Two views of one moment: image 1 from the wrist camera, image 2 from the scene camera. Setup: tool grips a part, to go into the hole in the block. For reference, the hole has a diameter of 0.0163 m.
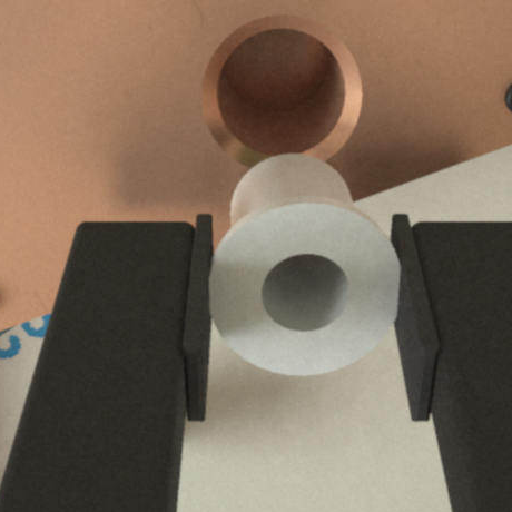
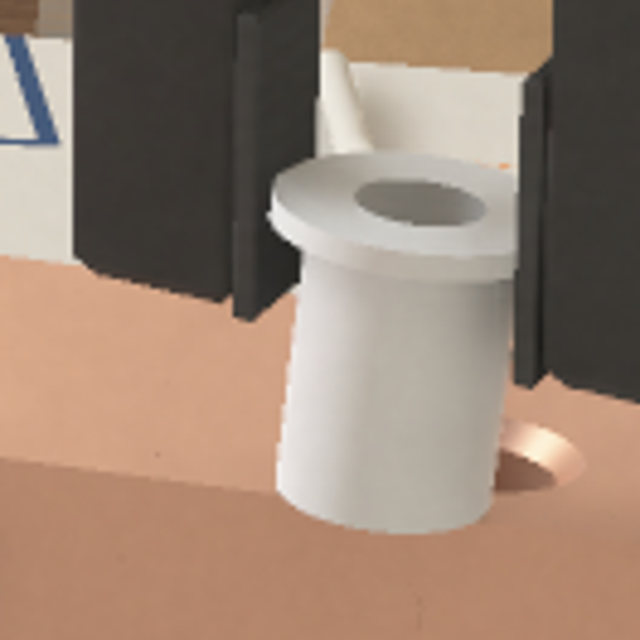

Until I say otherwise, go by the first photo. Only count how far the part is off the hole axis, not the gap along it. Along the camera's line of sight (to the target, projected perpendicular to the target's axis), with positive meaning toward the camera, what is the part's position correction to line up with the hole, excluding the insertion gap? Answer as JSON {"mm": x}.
{"mm": 14.8}

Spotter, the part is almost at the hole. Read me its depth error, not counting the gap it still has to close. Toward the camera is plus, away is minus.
-14.8 mm

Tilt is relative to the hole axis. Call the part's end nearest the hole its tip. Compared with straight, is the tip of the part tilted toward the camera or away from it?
The tip is tilted 3.7° toward the camera.

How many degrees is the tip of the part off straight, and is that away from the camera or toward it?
3.7°, toward the camera
